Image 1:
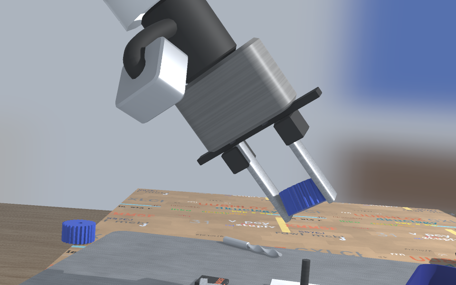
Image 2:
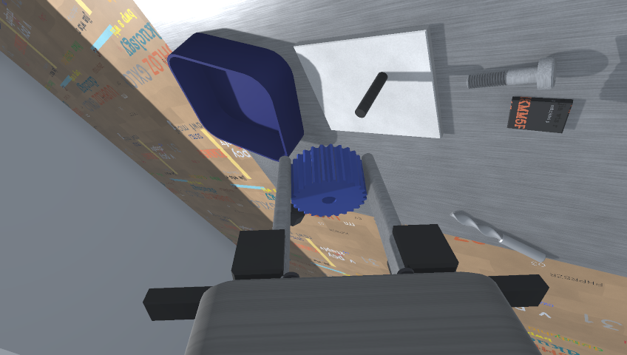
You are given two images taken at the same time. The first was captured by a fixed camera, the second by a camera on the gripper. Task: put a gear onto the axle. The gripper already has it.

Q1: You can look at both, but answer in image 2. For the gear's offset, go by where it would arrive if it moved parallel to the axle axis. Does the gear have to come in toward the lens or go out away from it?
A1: out
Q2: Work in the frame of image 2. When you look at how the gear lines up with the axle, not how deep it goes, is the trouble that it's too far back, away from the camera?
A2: No
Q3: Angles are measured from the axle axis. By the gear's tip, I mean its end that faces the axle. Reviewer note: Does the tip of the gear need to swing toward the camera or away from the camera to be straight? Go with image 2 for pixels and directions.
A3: The tip needs to swing 11° toward the camera.
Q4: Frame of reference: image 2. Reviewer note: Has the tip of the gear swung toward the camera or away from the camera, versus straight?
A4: The tip has swung 11° away from the camera.
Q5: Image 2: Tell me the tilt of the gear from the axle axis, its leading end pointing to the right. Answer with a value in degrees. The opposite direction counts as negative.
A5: -29
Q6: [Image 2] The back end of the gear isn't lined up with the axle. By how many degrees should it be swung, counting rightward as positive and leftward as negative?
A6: -29°
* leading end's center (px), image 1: (309, 207)
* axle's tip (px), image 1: (306, 259)
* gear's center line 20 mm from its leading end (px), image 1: (299, 185)
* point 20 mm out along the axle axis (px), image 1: (308, 236)
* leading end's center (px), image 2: (326, 166)
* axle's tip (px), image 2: (360, 113)
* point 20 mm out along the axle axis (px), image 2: (346, 136)
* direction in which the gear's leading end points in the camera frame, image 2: [-0.03, -0.83, 0.55]
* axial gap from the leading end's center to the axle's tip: 4.53 cm
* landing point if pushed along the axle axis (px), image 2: (360, 110)
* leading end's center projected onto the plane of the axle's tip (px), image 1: (305, 260)
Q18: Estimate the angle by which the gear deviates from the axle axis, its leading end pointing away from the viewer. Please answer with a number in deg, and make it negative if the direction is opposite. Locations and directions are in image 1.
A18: -12
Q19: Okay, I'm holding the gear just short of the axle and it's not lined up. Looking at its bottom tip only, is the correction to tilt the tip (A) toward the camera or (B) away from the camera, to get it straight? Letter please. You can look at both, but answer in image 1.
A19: B
